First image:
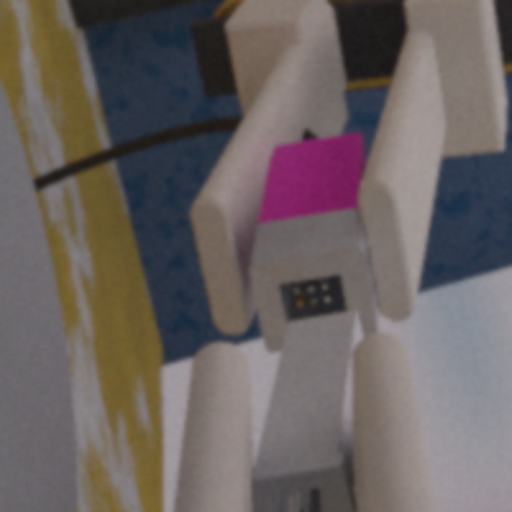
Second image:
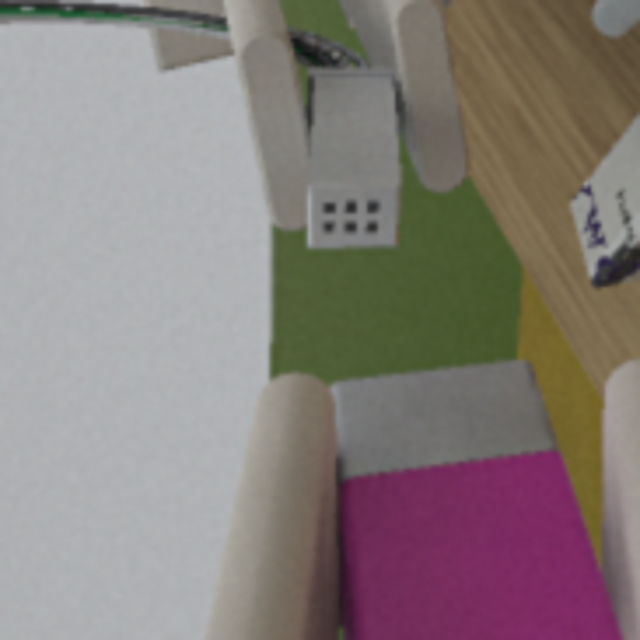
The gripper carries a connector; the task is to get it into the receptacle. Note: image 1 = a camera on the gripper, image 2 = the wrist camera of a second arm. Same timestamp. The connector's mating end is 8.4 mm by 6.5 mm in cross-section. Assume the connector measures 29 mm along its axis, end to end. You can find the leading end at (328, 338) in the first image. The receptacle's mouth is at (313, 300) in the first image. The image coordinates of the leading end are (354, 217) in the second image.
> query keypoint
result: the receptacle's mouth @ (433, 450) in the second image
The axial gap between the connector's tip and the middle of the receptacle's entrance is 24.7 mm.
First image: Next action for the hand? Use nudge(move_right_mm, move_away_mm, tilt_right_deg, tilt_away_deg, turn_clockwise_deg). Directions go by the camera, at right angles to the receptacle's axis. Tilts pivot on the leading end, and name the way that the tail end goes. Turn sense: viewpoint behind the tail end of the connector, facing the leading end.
nudge(-2.2, 9.6, 4, -1, 3)
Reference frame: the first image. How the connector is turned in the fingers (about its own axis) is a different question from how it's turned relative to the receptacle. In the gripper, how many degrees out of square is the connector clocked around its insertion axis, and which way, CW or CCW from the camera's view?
12° CCW
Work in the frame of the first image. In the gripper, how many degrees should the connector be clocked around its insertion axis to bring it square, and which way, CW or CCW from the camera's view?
12° CW
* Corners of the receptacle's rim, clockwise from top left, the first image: (278, 284), (340, 274), (348, 317), (287, 327)
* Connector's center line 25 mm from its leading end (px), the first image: (304, 479)
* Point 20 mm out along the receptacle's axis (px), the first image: (307, 384)
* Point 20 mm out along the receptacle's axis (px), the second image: (406, 323)
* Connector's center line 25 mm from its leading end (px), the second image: (353, 110)
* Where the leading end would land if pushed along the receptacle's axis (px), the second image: (377, 358)
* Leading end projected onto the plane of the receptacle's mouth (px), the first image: (333, 240)
